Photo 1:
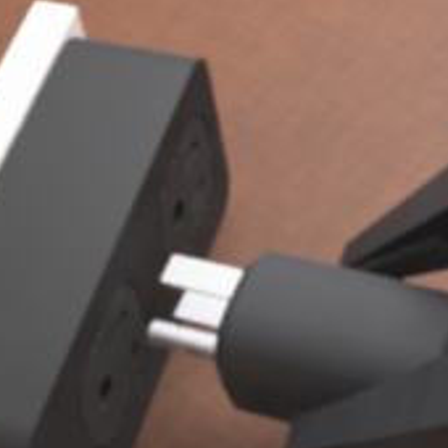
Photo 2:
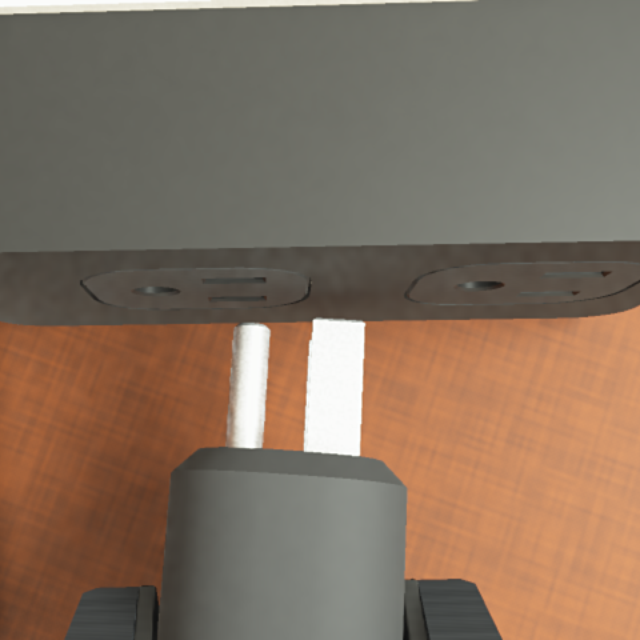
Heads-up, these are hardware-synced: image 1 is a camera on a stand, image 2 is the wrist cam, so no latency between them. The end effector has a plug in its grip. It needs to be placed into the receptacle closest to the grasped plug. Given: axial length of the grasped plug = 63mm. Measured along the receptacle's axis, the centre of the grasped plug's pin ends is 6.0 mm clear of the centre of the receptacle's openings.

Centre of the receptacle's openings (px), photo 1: x=115, y=366
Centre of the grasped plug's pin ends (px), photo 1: x=163, y=307
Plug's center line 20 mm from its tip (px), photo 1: x=255, y=330
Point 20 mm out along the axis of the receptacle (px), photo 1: x=211, y=387
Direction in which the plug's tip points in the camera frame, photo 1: [-0.94, -0.22, 0.27]
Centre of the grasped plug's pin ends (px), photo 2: x=296, y=328
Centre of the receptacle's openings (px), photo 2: x=198, y=291
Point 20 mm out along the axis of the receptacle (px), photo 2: x=198, y=437
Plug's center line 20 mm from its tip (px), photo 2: x=287, y=481
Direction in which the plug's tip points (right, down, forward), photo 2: [0.07, -0.97, 0.22]
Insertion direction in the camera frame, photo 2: [-0.01, -0.99, 0.17]
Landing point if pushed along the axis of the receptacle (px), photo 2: x=295, y=283
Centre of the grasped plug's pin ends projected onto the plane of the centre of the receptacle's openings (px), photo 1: x=135, y=301
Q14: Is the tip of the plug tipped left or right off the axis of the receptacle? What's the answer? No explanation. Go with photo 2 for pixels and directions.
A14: Right
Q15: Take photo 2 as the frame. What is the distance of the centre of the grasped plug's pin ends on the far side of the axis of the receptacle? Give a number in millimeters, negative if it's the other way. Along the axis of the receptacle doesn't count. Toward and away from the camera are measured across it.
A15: -4.0
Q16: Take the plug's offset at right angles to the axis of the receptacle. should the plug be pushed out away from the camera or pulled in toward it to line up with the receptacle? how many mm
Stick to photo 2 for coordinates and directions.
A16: pushed out away from the camera, 4.0 mm
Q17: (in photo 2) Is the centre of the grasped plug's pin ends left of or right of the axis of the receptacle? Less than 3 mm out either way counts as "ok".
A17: Right
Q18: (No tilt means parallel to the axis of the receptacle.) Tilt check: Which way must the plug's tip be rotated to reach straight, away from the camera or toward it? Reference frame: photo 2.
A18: The tip must be rotated 3° toward the camera.
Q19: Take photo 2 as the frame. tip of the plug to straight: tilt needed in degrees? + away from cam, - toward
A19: -3°
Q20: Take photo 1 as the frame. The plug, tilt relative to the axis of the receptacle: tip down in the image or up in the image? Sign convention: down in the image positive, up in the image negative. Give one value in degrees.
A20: -2
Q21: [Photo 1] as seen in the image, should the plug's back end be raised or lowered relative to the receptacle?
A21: it should be raised.
